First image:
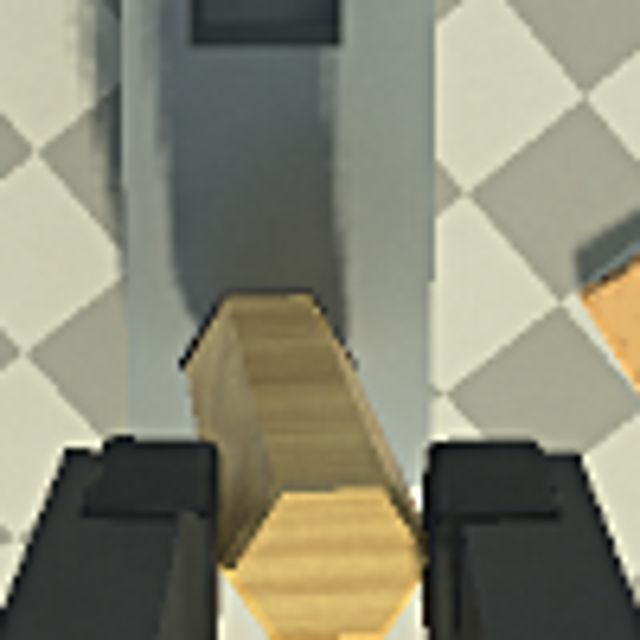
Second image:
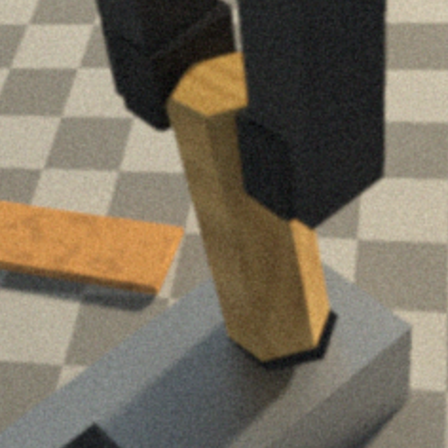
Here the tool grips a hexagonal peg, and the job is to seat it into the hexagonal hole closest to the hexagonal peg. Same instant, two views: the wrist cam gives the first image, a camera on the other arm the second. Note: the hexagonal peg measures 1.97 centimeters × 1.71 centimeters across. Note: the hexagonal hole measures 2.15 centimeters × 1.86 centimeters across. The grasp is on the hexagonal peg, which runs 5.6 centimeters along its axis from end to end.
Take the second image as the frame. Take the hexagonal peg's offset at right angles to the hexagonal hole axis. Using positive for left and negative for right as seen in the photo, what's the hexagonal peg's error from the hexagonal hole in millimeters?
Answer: +0.7 mm
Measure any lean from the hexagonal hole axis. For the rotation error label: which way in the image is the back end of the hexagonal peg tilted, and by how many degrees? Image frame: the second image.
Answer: Left, 5.0°
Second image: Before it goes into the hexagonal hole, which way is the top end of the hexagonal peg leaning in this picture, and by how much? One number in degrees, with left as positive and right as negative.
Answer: 5.0°
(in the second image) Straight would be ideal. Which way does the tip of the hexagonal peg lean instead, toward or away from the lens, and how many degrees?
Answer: Toward the lens, 5.9°
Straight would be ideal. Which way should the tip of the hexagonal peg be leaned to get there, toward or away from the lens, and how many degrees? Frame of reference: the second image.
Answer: Away from the lens, 5.9°
